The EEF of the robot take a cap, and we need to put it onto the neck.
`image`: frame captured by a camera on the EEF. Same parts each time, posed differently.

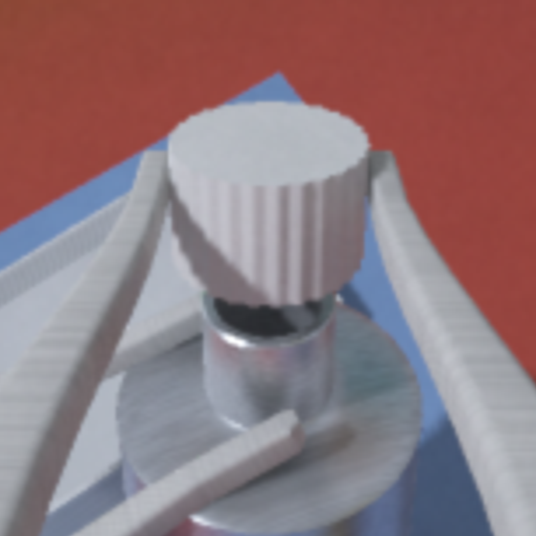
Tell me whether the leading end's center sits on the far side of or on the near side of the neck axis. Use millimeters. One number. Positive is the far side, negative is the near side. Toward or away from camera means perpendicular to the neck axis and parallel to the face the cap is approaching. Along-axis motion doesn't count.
-2.5
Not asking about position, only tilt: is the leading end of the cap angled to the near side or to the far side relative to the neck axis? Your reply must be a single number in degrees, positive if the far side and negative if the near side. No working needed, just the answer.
-7

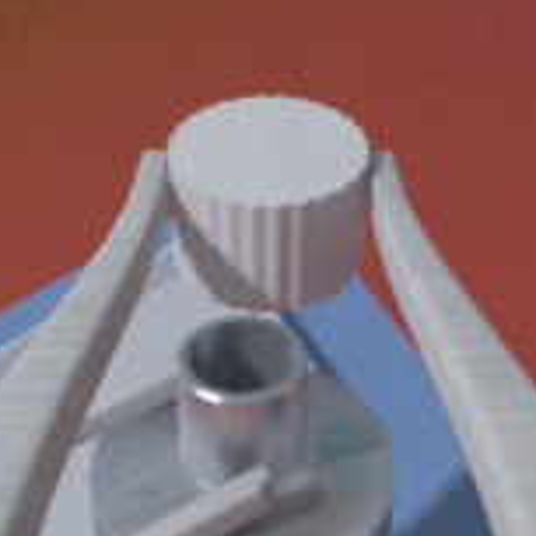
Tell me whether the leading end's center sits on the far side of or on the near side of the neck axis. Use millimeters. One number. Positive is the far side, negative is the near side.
-1.8
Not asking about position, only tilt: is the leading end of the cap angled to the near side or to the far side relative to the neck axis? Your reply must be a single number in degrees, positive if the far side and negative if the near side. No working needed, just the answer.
+8

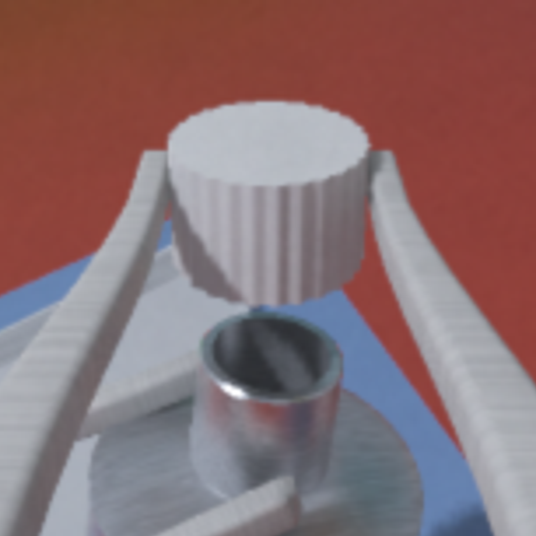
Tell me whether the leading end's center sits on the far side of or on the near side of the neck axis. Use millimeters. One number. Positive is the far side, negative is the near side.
+6.9
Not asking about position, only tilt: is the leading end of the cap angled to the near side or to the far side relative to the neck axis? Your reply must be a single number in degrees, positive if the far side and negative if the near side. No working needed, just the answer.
+3

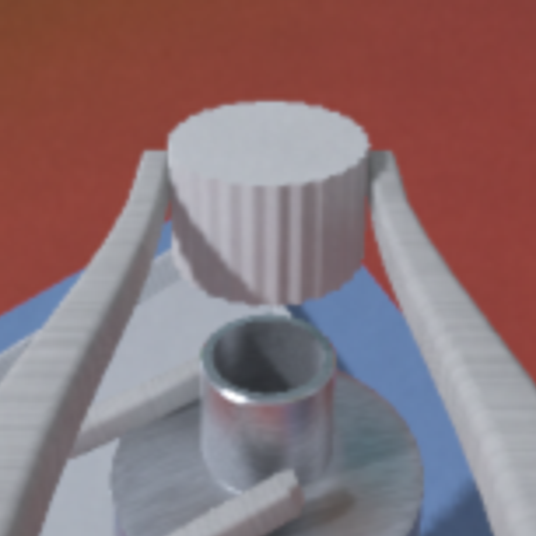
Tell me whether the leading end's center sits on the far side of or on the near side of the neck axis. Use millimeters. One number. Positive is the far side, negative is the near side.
0.0
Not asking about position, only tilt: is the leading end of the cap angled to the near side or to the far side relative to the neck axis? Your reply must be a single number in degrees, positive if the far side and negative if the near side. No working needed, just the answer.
0

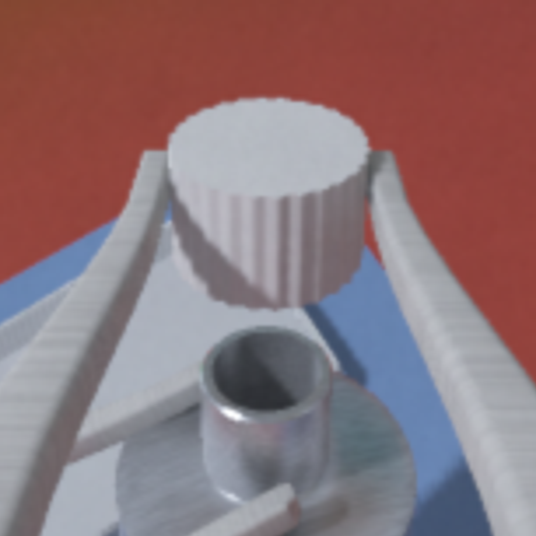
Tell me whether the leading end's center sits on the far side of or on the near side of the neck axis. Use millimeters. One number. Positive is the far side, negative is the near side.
+0.2
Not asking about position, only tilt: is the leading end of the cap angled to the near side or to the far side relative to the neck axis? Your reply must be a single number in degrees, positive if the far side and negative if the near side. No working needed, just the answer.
0

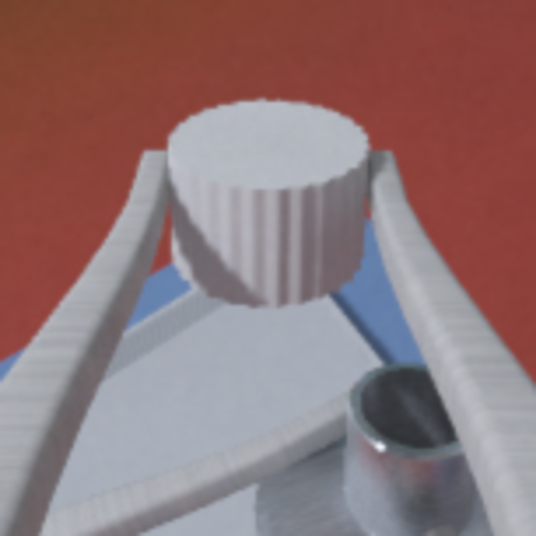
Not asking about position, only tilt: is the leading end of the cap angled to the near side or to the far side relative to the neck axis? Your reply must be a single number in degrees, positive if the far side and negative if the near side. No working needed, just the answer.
+1

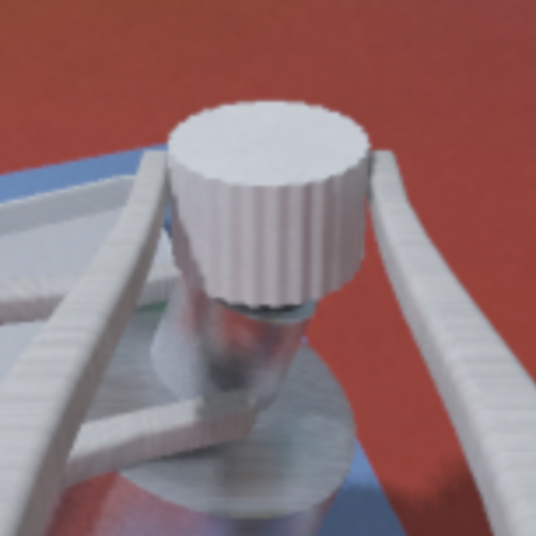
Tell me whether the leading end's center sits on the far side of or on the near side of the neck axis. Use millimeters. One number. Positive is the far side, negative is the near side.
-1.9
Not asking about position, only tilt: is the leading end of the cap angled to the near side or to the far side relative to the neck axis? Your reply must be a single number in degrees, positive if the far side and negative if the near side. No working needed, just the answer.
+6

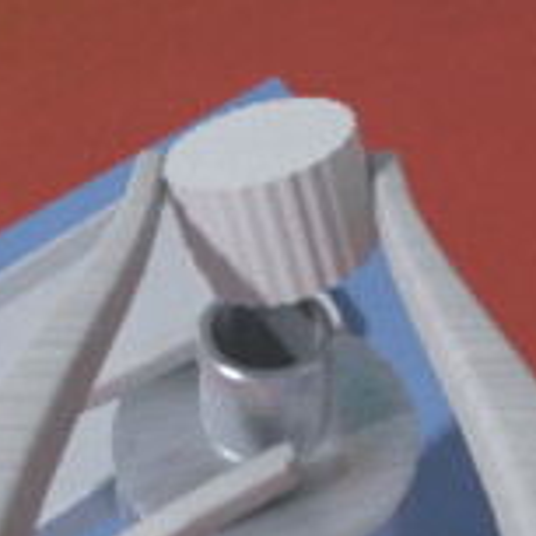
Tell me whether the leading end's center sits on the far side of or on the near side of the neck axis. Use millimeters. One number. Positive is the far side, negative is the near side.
+0.7
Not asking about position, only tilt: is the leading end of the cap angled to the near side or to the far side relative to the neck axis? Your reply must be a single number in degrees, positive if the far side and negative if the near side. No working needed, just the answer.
-8
